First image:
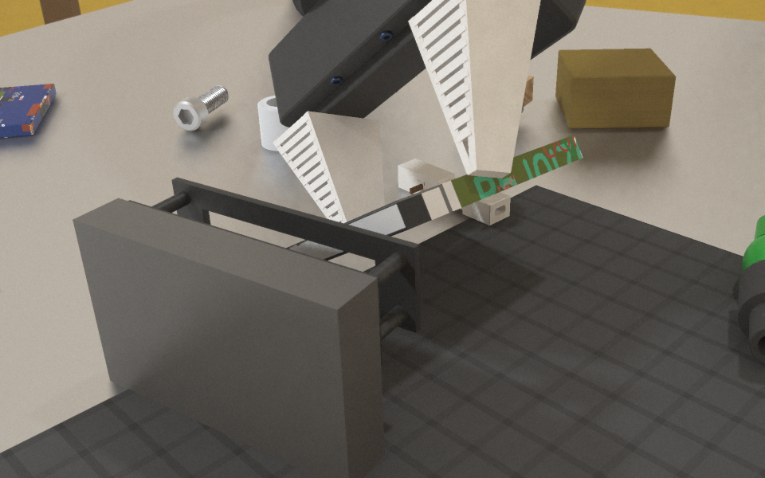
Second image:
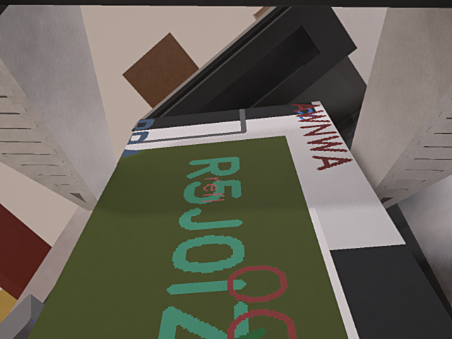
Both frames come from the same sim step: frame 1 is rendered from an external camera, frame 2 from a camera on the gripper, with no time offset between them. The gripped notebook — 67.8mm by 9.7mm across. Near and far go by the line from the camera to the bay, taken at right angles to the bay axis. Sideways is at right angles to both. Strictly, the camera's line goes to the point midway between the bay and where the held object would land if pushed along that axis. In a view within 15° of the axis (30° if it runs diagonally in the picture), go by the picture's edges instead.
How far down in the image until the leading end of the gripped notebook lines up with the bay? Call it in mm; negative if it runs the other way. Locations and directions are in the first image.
-7.2

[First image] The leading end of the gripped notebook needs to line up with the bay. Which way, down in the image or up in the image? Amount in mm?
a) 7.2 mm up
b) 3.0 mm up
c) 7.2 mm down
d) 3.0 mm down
a

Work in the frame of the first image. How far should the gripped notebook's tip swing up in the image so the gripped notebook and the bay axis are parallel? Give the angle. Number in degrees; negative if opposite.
-10

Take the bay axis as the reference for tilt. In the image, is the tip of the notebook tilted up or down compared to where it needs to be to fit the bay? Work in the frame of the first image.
up

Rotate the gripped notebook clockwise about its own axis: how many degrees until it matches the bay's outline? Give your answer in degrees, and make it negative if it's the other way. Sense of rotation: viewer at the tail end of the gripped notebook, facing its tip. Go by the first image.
-32

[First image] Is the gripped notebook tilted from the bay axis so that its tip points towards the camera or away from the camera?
Away

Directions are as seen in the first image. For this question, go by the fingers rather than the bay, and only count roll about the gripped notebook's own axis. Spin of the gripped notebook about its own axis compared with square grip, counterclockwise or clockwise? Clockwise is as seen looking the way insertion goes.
Counterclockwise

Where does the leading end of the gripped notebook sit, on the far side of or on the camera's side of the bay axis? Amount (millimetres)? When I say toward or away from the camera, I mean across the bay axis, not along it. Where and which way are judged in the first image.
5.4 mm to the camera's side

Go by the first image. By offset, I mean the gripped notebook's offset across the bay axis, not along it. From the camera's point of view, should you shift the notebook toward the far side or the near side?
The far side

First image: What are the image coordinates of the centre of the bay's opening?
(290, 247)

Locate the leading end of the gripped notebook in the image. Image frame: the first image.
(337, 241)

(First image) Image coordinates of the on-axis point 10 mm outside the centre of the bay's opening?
(309, 234)

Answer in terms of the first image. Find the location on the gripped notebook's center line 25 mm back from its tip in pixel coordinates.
(387, 221)

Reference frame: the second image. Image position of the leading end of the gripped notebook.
(229, 122)

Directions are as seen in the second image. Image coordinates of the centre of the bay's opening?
(240, 97)

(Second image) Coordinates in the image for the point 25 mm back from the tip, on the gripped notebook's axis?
(230, 152)

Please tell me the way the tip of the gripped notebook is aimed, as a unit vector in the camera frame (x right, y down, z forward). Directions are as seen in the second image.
[0.00, -0.51, 0.86]

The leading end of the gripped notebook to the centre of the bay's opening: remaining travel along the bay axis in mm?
13.8 mm

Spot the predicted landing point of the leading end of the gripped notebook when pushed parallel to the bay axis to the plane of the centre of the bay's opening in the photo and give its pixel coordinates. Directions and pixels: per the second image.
(227, 114)

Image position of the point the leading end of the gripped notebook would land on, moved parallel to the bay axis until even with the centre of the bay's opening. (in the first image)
(312, 259)

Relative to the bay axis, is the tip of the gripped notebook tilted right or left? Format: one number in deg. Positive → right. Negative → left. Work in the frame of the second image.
4

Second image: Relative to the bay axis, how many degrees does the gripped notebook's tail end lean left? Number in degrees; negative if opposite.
4
